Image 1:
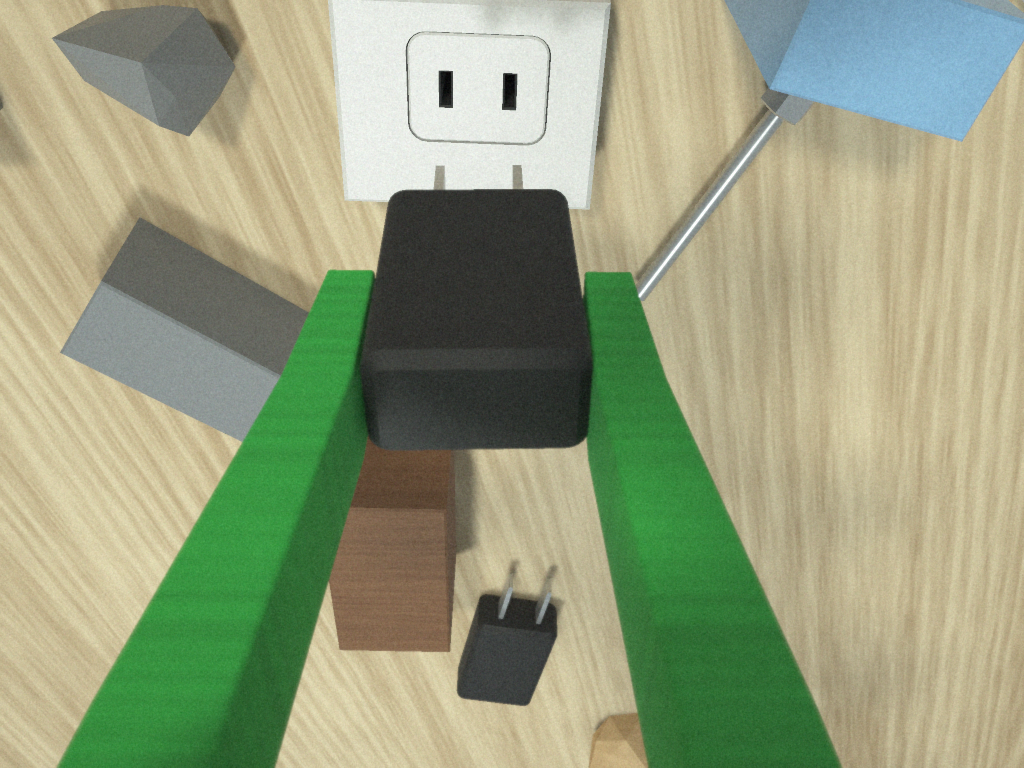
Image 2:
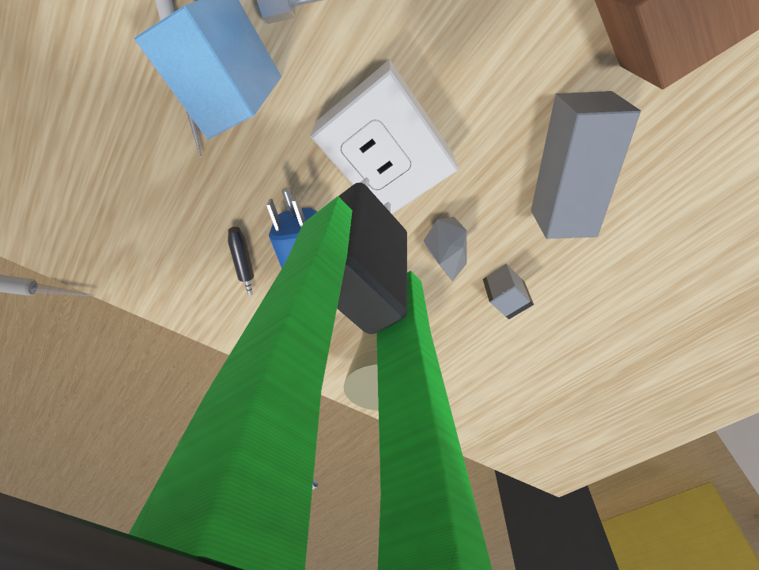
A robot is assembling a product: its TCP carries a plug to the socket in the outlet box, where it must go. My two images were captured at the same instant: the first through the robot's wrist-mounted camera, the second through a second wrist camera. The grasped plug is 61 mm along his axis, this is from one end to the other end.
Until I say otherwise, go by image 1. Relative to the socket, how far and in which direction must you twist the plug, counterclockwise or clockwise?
Twist it 2° clockwise.

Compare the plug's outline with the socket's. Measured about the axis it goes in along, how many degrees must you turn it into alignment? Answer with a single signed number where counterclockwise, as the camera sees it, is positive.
-2 degrees

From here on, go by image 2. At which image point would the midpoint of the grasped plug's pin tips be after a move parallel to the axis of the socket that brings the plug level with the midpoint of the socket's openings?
[374, 154]

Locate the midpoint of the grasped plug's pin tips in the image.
[372, 195]

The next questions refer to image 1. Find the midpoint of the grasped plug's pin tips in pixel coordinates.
[478, 181]

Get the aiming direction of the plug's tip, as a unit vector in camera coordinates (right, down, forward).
[-0.03, -0.61, 0.79]

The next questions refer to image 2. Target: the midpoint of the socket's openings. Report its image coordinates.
[376, 156]

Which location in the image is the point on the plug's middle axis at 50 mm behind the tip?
[361, 277]

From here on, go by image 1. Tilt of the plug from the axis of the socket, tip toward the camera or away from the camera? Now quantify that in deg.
away, 2 degrees

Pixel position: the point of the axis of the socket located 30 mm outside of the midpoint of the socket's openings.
[472, 160]

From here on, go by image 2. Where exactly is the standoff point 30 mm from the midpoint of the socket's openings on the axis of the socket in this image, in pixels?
[375, 187]

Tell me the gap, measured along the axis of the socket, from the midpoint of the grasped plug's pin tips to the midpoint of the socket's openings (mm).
38.0 mm

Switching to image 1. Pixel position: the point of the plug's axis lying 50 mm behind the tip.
[478, 357]

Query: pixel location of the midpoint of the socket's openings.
[477, 90]

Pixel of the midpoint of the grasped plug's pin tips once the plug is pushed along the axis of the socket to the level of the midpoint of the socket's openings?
[484, 90]

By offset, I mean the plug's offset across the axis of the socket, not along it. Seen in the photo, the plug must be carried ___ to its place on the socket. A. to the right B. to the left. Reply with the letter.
B

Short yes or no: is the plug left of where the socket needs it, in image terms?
No
